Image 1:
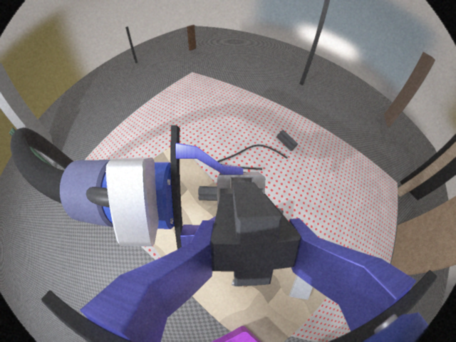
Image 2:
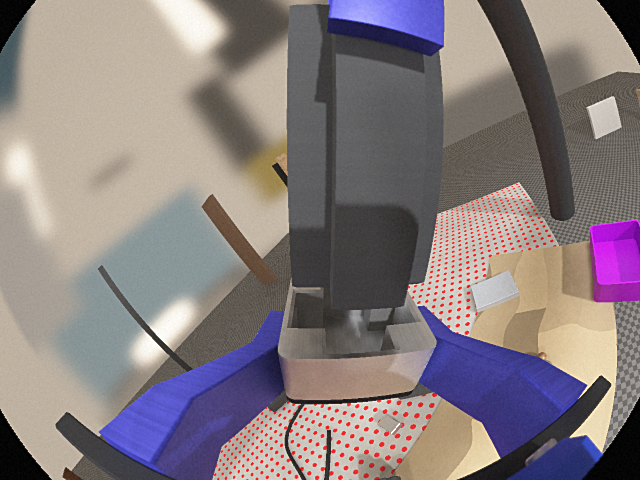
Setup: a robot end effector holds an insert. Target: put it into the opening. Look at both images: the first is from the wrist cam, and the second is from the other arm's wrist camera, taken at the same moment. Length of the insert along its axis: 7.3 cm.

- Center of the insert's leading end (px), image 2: (356, 273)
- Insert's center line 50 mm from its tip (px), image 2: (363, 93)
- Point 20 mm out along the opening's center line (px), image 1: (242, 206)
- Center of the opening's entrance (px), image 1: (241, 198)
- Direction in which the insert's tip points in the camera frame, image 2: [0.00, 0.95, 0.32]

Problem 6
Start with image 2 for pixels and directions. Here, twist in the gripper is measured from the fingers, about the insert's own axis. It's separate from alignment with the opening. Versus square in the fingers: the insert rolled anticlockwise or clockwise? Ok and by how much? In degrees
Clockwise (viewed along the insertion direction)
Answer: 0°
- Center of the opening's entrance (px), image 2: (352, 306)

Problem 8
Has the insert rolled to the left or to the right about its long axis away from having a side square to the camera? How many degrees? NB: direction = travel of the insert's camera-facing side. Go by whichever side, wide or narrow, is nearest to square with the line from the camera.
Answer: Right, 12°
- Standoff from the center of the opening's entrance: 11.7 mm

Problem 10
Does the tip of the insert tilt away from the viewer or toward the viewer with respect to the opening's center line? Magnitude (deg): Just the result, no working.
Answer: 0°
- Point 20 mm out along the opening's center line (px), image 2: (357, 248)
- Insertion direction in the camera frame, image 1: [0.02, -0.07, 1.00]
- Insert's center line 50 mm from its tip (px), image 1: (250, 232)
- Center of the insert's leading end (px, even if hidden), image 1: (242, 203)
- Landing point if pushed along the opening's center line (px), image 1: (241, 199)
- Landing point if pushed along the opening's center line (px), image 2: (353, 305)
